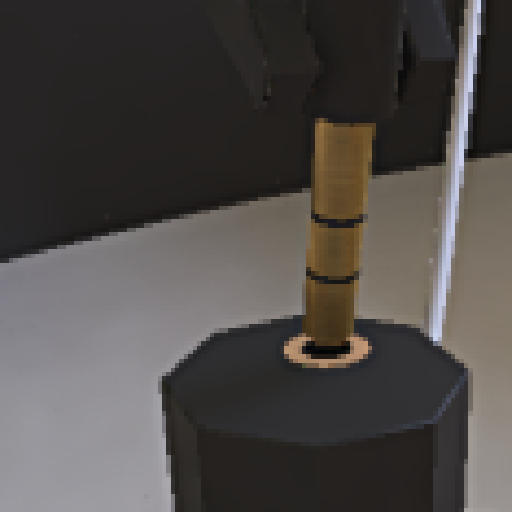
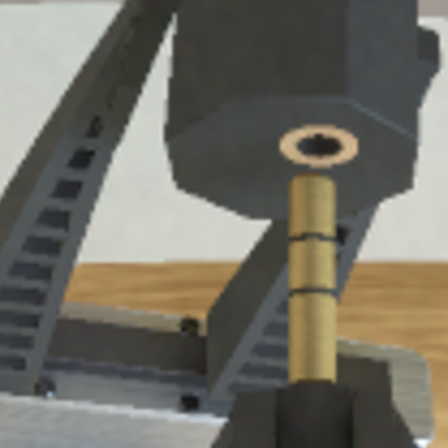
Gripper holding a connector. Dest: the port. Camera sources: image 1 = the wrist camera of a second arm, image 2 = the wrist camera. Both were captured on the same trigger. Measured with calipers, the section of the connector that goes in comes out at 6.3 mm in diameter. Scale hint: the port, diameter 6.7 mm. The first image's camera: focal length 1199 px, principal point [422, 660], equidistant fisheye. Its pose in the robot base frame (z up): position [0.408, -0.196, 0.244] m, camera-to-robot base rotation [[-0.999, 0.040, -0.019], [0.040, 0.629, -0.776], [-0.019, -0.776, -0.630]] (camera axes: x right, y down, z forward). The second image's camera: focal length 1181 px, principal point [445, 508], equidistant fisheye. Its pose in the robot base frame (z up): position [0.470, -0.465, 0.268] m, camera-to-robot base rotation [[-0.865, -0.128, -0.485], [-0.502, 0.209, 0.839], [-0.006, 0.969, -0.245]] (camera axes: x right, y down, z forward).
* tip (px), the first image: [327, 336]
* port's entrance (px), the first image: [326, 348]
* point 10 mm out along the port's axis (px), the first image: [325, 275]
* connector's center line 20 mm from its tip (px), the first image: [339, 188]
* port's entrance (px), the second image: [319, 146]
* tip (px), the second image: [310, 178]
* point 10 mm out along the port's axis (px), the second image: [317, 210]
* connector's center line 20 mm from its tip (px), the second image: [311, 317]
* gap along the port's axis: 3.3 mm
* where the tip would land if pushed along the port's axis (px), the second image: [311, 158]
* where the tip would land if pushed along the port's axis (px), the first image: [328, 360]
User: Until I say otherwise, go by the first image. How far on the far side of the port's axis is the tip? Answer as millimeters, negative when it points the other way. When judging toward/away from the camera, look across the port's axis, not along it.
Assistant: -3.5
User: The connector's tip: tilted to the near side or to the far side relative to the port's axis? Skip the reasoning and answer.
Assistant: far side
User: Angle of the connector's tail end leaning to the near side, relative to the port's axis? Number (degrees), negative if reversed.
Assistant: 7.5
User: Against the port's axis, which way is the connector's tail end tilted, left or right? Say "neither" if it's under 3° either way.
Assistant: right
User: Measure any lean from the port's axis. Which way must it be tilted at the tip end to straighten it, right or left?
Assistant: right
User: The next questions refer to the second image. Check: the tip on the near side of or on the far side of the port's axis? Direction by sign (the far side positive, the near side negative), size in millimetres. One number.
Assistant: 3.3
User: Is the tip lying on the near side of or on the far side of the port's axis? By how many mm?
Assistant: 3.3 mm to the far side
